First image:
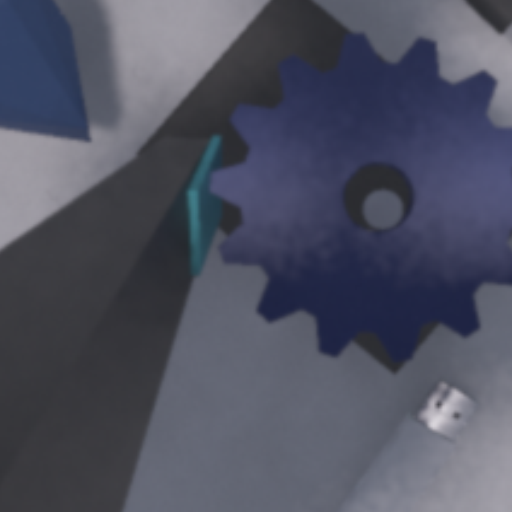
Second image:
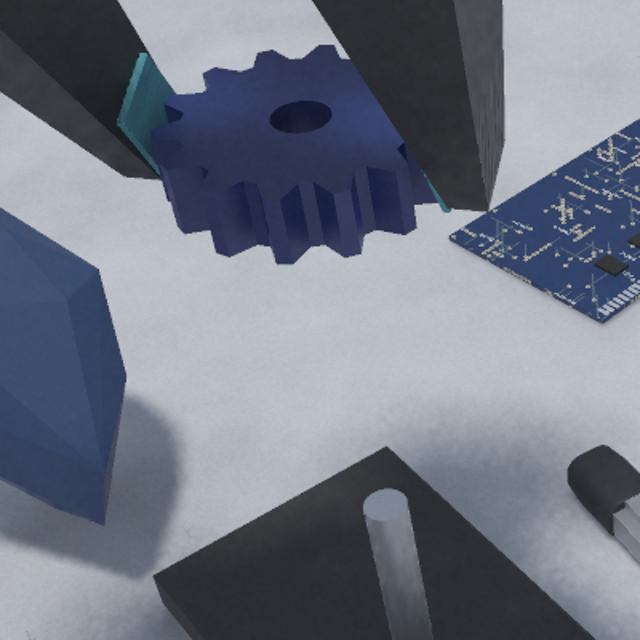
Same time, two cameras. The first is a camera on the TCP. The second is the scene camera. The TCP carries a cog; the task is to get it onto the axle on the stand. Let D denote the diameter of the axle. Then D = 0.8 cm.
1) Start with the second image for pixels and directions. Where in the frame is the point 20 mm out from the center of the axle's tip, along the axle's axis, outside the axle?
(368, 424)
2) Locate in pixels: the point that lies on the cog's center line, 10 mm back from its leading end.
(301, 121)
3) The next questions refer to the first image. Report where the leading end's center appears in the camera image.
(376, 197)
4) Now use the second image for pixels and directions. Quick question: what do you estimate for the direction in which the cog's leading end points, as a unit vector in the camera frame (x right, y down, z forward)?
[0.00, 0.73, 0.68]
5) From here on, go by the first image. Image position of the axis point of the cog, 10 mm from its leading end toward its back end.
(378, 197)
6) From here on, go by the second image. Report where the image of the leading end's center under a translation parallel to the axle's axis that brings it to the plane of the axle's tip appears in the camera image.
(379, 496)
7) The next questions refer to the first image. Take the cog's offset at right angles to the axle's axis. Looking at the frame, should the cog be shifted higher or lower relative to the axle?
Lower
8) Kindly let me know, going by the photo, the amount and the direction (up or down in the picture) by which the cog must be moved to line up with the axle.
Down, 1.9 mm
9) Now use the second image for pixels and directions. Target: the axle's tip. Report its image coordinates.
(385, 504)
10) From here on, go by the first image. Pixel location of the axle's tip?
(382, 209)
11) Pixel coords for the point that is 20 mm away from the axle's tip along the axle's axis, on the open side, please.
(384, 209)
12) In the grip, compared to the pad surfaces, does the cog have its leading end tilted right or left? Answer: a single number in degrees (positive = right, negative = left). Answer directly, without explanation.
-1
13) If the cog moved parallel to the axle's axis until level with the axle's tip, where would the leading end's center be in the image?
(374, 200)
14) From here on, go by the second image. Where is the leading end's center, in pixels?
(312, 179)
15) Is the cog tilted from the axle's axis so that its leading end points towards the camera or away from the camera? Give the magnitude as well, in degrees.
1° away
